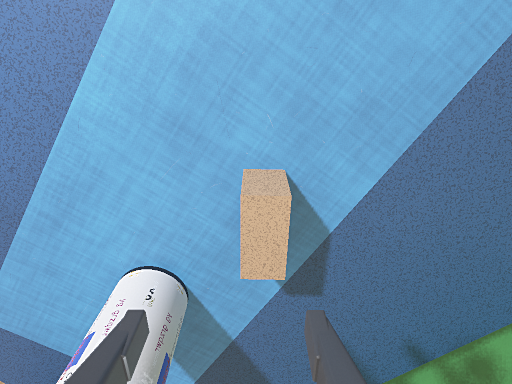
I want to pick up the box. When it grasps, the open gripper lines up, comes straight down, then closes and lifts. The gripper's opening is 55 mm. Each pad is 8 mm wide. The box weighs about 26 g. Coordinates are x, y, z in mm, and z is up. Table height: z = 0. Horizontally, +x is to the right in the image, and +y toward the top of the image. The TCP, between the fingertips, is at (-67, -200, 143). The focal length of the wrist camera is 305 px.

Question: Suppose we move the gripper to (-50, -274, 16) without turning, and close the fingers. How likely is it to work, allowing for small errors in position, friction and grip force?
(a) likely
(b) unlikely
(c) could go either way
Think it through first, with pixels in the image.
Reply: Open fingertips: (230, 266) and (296, 266)
Their height above the table: 16 mm
Way in: clear.
Between the pads: nothing. They close 10 mm to the side of it.
Answer: b

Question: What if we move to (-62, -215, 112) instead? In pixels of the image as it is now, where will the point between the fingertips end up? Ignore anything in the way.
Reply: (245, 291)

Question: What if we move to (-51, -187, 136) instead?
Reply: (270, 279)

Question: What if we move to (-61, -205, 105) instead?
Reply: (247, 264)

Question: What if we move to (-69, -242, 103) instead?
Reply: (232, 320)

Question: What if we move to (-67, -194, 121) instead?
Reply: (230, 266)

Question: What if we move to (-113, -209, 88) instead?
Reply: (148, 251)
